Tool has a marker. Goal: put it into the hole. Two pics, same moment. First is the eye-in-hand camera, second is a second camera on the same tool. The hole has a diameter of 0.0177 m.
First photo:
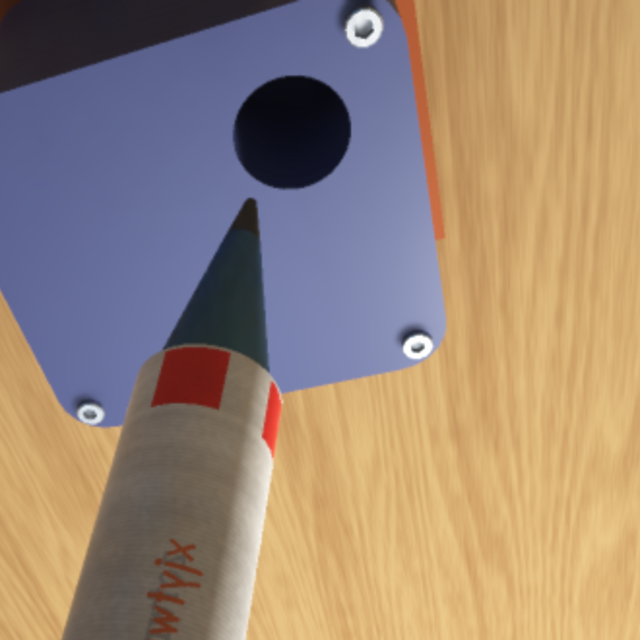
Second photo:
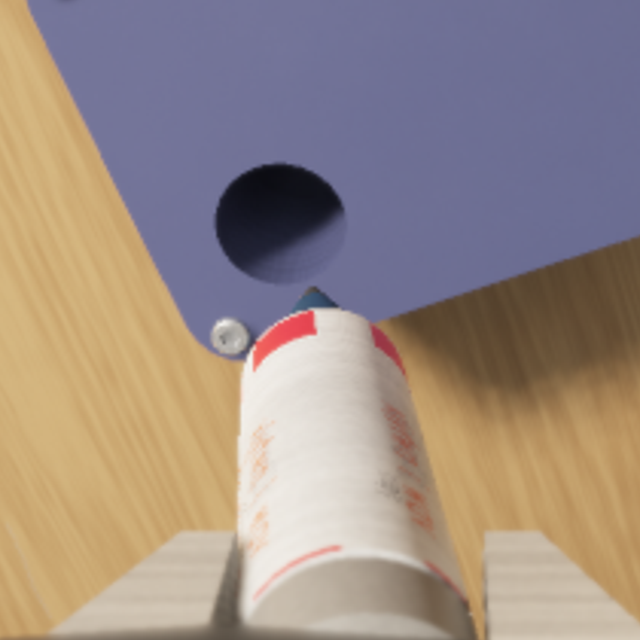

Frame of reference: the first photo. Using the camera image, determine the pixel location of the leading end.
(250, 202)

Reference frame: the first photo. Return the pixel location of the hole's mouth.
(291, 134)

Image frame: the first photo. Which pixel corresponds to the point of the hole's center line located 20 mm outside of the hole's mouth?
(295, 198)

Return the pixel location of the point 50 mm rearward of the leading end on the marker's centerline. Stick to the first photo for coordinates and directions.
(182, 510)

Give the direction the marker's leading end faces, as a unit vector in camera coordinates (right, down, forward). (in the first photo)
[0.18, -0.79, 0.58]

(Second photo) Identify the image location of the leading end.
(312, 292)

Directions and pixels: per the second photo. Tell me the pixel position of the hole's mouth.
(280, 225)

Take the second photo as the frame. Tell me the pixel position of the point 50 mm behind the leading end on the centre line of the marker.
(330, 444)

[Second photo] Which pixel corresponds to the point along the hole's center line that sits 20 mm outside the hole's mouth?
(265, 290)

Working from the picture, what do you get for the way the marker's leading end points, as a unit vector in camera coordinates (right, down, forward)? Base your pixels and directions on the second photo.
[-0.11, -0.41, 0.91]

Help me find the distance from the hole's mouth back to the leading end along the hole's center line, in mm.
22 mm

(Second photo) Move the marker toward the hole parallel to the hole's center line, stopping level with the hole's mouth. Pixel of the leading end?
(325, 222)

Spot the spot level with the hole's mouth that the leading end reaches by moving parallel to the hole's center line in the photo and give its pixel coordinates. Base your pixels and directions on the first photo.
(251, 133)

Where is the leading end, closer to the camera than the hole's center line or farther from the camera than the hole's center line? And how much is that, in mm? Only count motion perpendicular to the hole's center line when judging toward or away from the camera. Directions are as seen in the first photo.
Closer, 1 mm

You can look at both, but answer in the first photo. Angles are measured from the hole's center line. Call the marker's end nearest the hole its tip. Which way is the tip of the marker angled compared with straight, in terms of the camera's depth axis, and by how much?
Toward the camera, 9°

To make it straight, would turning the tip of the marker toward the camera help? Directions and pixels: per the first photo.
No

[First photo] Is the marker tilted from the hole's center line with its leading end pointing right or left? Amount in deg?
Right, 8°

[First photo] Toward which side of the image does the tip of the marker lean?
Right

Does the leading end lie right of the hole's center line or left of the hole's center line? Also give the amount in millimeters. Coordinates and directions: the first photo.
Left, 6 mm

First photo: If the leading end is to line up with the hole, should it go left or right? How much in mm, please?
Right, 6 mm

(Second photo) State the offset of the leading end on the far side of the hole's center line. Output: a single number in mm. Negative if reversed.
-2

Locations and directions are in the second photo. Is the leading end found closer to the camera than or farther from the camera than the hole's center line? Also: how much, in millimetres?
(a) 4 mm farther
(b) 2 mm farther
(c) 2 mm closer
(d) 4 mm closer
c
